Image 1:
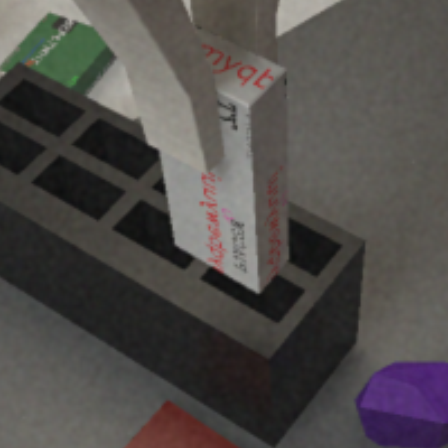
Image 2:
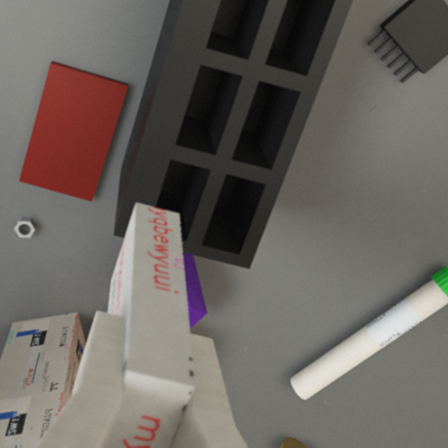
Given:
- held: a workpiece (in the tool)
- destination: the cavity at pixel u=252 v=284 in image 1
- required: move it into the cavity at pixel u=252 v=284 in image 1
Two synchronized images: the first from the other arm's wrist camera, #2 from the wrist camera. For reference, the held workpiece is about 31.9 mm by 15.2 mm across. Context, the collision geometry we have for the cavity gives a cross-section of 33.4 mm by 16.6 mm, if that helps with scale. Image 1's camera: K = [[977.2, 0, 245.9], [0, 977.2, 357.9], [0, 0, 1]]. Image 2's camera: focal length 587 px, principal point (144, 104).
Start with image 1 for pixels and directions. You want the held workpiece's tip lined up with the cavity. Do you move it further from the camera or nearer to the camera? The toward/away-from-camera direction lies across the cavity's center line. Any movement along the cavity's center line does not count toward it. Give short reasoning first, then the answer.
Image 1: leading end at (231, 253), cavity at (252, 284)
Image 2: leading end at (144, 246), cavity at (178, 201)
Let g be the gap along the axis, d the offset away from image 1's camera, and s the offset to the right in image 1
s ≈ -5.7 mm
In image 1 it looks 10.0 mm out along the axis: 0.58 g + 0.81 d + 0.01 s = 10.0
In image 2 it looks -13.4 mm across the axis (right is positive): 0.95 d + 0.32 s = -13.4
Solving: g = 34.4 mm, d = -12.2 mm
So: Further
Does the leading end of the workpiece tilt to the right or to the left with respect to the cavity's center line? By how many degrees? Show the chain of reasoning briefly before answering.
Leading end at (231, 253)
50 mm back along its center line: (221, 138)
If it were straight, that would be at (219, 137)
The difference has a component of 1.7 px to the right
At about 3.81 px/mm, that's 1.7 / 3.81 = 0.4 mm
Its tail end leans asin(0.4 / 50) = 0° that way
So: 0°
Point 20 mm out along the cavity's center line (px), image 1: (249, 248)
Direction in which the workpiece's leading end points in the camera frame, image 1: [0.04, 0.51, 0.86]
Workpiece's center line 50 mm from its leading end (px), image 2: (142, 350)
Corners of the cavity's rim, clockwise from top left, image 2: (170, 159), (211, 169), (186, 241), (147, 231)
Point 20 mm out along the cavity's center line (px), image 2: (181, 226)
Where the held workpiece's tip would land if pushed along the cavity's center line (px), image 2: (145, 201)
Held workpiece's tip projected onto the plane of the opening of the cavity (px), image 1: (238, 315)
